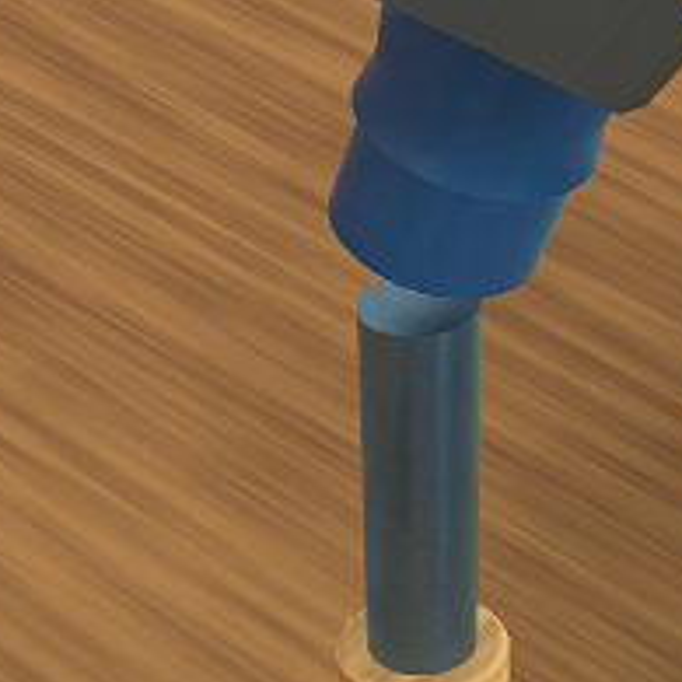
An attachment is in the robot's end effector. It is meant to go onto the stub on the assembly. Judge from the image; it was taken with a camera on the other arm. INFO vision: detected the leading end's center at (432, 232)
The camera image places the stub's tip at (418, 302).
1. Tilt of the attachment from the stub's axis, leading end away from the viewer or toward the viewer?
away
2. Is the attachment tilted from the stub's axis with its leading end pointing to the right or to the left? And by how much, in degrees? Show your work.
Leading end at (432, 232)
10 mm back along its center line: (479, 112)
If it were straight, that would be at (431, 103)
The difference has a component of 48.1 px to the right
At about 15.09 px/mm, that's 48.1 / 15.09 = 3.2 mm
Its tail end leans asin(3.2 / 10) = 19° that way, so its leading end points to the left
Answer: left, 19 deg
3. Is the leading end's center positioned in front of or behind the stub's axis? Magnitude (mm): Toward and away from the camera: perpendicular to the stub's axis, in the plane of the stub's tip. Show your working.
Leading end at (432, 232), stub at (418, 302)
Gap along the axis ≈ 5.2 mm
Pushed straight on, it lands at (432, 295)
Its miss has a component of 6.8 px away from the viewer
Scale that way ≈ 7.44 px/mm
Offset = 6.8 / 7.44 = 0.9 mm
Answer: behind, 0.9 mm
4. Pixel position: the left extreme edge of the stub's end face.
(356, 306)
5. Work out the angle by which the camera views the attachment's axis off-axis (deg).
57 deg
